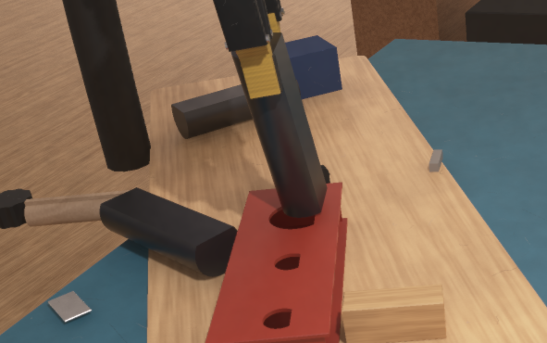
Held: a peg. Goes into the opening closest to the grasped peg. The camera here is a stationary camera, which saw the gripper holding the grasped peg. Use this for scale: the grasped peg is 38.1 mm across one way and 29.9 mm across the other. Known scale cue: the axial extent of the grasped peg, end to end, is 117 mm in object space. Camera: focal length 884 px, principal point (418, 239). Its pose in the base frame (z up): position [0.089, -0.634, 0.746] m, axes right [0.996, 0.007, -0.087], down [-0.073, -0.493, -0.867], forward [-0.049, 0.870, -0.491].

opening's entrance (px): (298, 214)
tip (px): (309, 202)
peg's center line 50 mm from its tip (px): (289, 139)
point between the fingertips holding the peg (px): (270, 83)
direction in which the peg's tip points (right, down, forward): [0.19, 0.81, 0.56]
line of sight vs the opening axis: 63.2°
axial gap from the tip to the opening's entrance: 2.7 mm
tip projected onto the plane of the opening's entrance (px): (309, 205)
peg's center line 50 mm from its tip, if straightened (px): (298, 135)
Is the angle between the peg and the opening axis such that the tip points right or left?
right
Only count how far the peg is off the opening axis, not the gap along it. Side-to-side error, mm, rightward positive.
8.9 mm
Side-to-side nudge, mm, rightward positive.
-8.9 mm
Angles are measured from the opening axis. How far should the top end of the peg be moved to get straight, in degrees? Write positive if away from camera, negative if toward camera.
+3.7°
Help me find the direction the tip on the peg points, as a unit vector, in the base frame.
[0.10, 0.09, -0.99]
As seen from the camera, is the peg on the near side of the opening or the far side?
far
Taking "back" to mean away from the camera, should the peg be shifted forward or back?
forward
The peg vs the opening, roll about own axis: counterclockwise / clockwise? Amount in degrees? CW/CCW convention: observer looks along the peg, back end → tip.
clockwise, 5.6°
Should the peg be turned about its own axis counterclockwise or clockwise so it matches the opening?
counterclockwise
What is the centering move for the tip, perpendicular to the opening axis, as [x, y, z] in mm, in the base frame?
[-6.5, -12.9, 0.0]
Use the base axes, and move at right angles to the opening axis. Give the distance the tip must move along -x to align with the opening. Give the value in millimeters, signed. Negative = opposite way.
+6.5
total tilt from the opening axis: 7.6°
